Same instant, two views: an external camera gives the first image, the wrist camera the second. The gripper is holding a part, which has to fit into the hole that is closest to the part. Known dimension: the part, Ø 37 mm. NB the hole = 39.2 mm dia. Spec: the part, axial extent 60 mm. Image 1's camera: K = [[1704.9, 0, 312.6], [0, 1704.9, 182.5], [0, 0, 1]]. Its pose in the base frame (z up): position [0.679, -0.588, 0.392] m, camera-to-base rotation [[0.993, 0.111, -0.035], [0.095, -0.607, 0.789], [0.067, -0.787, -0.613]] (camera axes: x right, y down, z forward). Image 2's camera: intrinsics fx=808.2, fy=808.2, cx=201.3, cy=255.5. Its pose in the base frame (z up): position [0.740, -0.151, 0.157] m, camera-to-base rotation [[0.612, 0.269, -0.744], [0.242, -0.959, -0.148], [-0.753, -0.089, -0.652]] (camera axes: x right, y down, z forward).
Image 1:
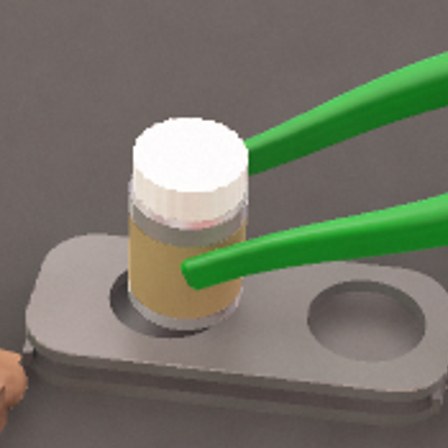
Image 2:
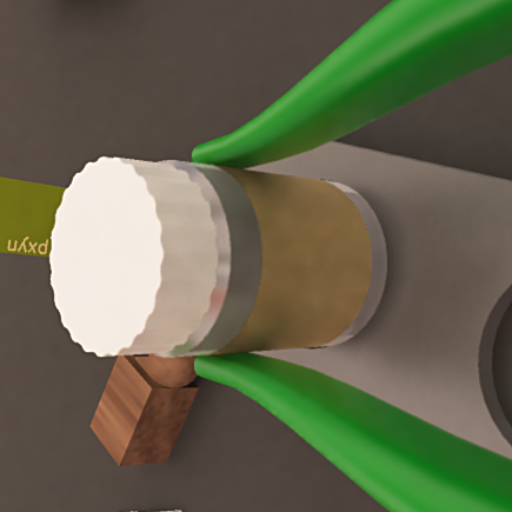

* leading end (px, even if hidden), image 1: (184, 293)
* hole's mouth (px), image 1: (169, 297)
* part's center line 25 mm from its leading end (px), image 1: (187, 238)
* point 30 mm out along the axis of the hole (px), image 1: (170, 226)
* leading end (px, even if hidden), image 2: (324, 263)
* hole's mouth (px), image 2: (311, 263)
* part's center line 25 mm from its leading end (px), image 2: (244, 261)
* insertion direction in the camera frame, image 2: [0.75, 0.09, 0.65]
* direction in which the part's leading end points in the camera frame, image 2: [0.75, 0.03, 0.66]
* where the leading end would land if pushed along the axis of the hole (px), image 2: (328, 264)
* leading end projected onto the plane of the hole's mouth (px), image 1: (184, 296)
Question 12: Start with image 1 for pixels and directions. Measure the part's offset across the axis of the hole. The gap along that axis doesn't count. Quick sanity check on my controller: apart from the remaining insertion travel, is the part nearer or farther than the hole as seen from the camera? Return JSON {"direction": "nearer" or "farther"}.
{"direction": "farther"}
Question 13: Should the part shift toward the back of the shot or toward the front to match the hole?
Toward the front
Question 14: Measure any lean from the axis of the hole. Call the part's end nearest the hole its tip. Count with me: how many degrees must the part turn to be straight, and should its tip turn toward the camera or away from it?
4 degrees, toward the camera.
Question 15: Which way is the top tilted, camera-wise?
Toward the camera.
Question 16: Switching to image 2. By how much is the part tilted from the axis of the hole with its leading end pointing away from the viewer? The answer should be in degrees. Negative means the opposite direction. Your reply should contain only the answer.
0
